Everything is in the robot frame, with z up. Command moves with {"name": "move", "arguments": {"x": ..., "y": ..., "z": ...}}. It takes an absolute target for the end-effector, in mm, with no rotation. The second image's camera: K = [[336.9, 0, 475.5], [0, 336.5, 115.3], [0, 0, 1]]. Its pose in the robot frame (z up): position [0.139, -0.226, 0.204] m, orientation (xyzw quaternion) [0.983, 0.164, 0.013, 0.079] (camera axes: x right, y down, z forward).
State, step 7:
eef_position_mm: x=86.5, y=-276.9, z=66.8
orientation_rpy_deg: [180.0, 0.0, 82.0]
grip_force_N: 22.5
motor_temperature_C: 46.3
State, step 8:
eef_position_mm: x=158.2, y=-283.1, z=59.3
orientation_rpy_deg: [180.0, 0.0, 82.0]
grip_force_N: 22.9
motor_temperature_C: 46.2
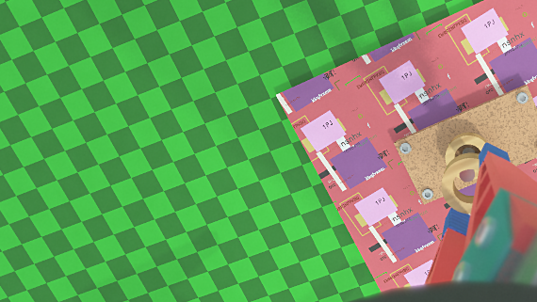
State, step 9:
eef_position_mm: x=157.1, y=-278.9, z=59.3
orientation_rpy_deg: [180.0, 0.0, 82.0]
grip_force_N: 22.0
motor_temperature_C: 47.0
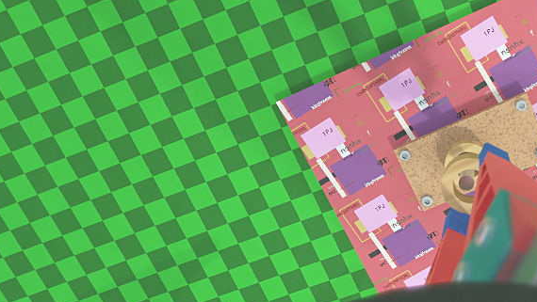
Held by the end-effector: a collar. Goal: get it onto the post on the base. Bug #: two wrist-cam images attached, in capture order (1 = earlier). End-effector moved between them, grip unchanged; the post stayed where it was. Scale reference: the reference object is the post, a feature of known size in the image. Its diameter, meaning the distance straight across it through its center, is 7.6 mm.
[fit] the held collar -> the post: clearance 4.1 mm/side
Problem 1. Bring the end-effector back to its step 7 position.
{"name": "move", "arguments": {"x": 86.5, "y": -276.9, "z": 66.8}}
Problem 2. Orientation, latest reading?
[180.0, 0.0, 82.0]
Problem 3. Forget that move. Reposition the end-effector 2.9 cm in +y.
{"name": "move", "arguments": {"x": 157.1, "y": -249.9, "z": 59.3}}
